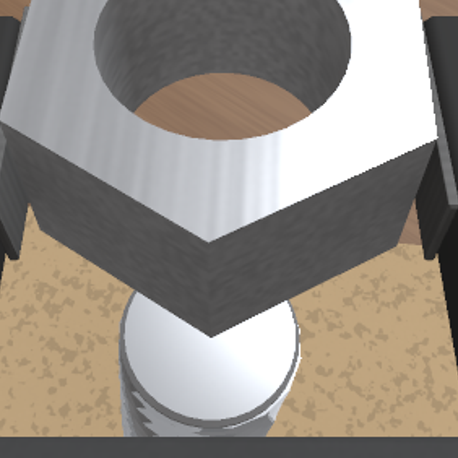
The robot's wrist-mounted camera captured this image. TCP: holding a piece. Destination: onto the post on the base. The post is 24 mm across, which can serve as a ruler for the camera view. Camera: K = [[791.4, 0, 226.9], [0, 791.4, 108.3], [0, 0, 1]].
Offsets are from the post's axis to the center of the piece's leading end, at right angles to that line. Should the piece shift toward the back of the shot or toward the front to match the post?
Toward the front
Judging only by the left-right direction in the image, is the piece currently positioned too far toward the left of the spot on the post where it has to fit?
Yes
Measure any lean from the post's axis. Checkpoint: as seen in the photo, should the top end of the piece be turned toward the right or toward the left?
right
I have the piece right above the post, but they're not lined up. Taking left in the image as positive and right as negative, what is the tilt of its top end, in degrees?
5°
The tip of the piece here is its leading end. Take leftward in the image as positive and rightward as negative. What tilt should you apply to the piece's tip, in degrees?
5°
